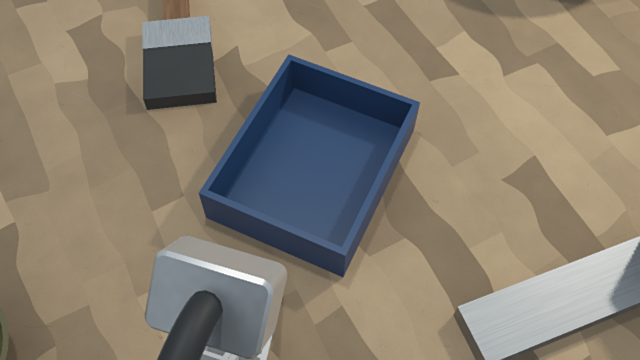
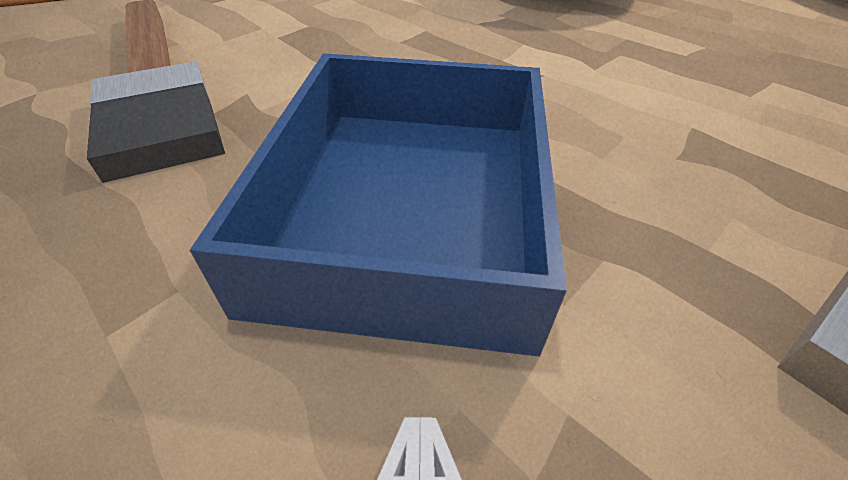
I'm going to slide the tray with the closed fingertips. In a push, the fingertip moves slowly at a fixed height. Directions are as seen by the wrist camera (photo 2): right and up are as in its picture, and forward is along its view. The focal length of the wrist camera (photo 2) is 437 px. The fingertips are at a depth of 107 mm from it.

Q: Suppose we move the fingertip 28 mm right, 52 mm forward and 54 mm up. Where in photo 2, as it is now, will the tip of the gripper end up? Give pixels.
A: (497, 217)

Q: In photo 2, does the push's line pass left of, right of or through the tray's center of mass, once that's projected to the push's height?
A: Right of it

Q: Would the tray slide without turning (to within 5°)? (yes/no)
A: no

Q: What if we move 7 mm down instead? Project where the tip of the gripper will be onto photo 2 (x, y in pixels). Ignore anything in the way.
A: (418, 455)
